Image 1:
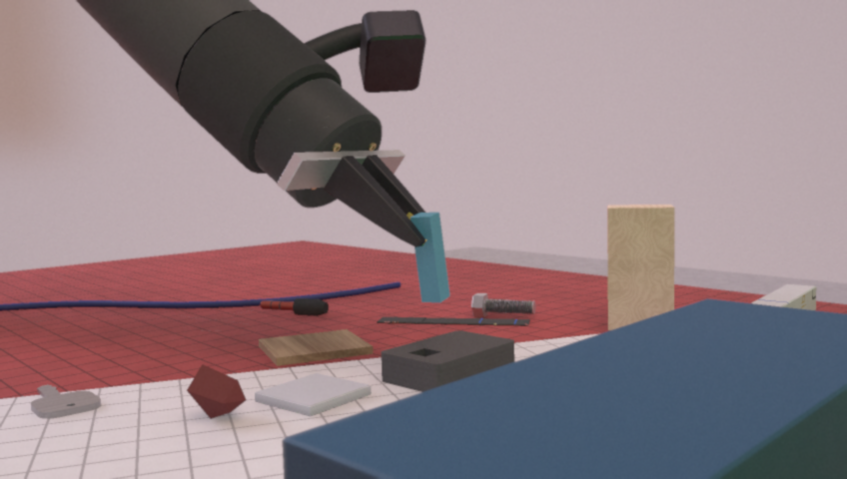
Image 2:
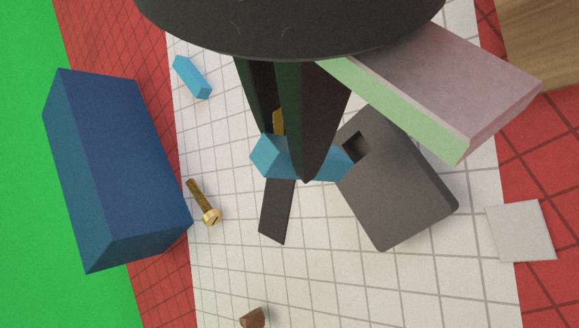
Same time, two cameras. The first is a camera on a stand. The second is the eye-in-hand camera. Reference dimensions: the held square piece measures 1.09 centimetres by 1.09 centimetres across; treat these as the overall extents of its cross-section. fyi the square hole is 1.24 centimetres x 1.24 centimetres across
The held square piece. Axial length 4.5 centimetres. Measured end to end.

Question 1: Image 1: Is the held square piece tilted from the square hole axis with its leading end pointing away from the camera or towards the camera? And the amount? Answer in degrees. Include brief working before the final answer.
If it were straight, the held square piece would be seen about 80° from end-on
It's seen about 74° from end-on
Its tail end leans 80 - 74 = 6° towards the camera, so its leading end points away from the camera
So: 6 degrees away

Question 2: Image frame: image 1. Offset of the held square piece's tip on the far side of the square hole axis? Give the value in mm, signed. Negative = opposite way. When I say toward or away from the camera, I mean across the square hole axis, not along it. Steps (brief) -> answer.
Image 1: leading end at (436, 299), square hole at (424, 352)
Image 2: leading end at (339, 164), square hole at (356, 147)
Let g be the gap along the axis, d the offset away from image 1's camera, and s the offset to the right in image 1
s ≈ 6.4 mm
In image 1 it looks 26.8 mm out along the axis: 0.97 g + 0.24 d = 26.8
In image 2 it looks 7.4 mm out along the axis: 0.45 g - 0.88 d + 0.16 s = 7.4
Solving: g = 26.1 mm, d = 6.1 mm
So: 6.1

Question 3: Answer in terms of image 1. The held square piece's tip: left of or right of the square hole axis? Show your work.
Leading end at (436, 299), square hole at (424, 352)
Gap along the axis ≈ 26.1 mm
Pushed straight in, it lands at (437, 349)
Its miss has a component of 12.5 px right
Scale that way ≈ 1.95 px/mm
Offset = 12.5 / 1.95 = 6.4 mm
So: Right

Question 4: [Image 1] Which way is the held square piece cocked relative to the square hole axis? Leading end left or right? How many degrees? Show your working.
Leading end at (436, 299)
30 mm back along its center line: (428, 242)
If it were straight, that would be at (434, 241)
The difference has a component of 6.0 px left
At about 1.97 px/mm, that's 6.0 / 1.97 = 3.0 mm
Its tail end leans asin(3.0 / 30) = 6° that way, so its leading end points right
So: 6 degrees right

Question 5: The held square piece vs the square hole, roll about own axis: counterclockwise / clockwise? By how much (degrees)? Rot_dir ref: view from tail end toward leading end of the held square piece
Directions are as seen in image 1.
15 degrees counterclockwise

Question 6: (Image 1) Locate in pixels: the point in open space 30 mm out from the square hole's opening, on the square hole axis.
(423, 294)

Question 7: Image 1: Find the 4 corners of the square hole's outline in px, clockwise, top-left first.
(407, 353), (424, 348), (442, 351), (425, 356)

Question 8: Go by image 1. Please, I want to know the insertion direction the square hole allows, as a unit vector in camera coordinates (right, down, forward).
[0.03, 0.99, 0.11]

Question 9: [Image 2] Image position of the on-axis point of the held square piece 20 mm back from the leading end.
(309, 160)

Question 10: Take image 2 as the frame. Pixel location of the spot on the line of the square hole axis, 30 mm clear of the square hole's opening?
(324, 147)

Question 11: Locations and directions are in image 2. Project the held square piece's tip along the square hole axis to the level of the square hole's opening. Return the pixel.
(365, 162)
